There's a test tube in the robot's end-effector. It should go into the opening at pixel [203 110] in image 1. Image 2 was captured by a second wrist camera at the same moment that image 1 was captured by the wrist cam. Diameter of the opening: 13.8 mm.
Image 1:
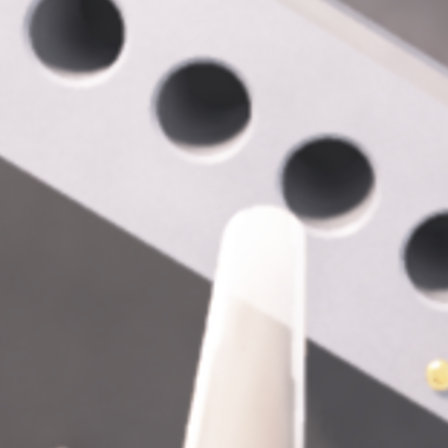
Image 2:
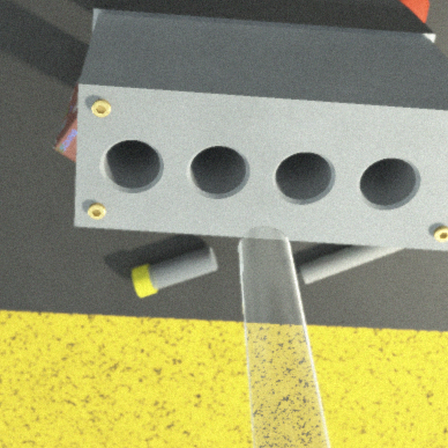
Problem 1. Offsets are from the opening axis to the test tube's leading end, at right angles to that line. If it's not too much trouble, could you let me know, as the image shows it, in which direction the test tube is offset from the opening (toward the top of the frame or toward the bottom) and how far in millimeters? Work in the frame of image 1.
Toward the bottom of the frame, 11.2 mm
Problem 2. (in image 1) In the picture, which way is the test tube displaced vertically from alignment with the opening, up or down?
Down
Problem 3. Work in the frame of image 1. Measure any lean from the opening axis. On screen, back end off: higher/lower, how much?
Lower, 6°
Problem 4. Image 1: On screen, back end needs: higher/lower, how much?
Higher, 6°
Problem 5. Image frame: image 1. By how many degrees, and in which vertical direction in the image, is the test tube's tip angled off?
6° up
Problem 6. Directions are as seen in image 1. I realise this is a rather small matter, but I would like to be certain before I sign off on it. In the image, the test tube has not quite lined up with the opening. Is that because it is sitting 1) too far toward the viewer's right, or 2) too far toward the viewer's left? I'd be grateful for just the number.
1
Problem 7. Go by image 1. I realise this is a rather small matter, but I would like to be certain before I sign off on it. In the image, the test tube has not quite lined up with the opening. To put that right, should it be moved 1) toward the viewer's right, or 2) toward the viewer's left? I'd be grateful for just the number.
2
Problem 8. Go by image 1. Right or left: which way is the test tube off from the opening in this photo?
It's off to the right.
